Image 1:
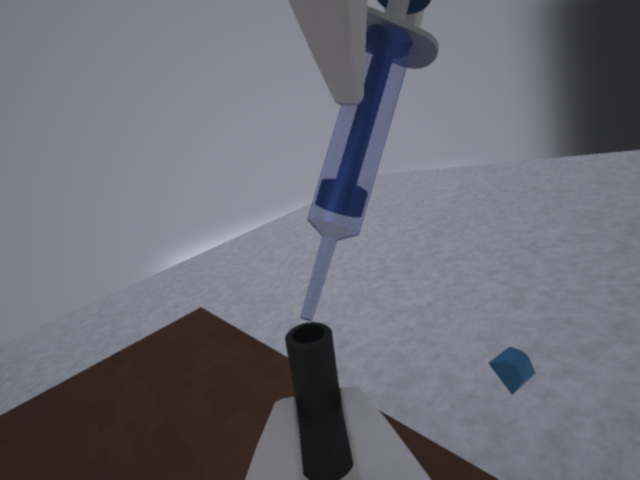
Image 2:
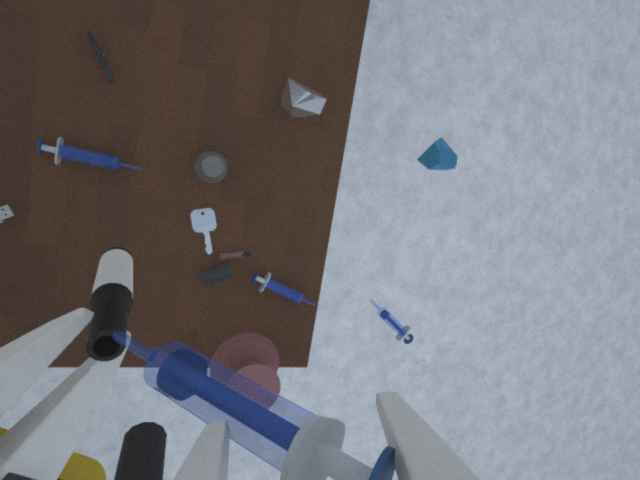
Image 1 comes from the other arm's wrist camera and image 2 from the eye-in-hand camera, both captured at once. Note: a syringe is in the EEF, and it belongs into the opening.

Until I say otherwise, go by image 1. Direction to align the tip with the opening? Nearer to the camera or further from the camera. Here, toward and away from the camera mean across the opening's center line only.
nearer

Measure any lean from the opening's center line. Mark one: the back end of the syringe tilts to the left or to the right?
right

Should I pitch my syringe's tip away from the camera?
Yes.

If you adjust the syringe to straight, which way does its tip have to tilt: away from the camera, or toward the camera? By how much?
Away from the camera, 22 degrees
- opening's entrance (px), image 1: (308, 333)
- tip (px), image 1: (306, 319)
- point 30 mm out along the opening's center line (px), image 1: (289, 209)
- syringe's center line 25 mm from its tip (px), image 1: (334, 223)
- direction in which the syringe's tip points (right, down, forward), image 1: [-0.28, 0.96, -0.10]
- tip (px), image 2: (117, 335)
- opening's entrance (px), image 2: (106, 346)
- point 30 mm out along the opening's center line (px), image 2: (98, 405)
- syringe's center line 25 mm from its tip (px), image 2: (167, 365)
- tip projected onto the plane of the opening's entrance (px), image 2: (117, 334)
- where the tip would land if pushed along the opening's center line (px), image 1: (306, 323)

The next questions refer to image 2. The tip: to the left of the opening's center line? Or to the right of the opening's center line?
right

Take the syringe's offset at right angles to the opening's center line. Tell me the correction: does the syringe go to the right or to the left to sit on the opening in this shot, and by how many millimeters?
To the left, 2.7 millimeters
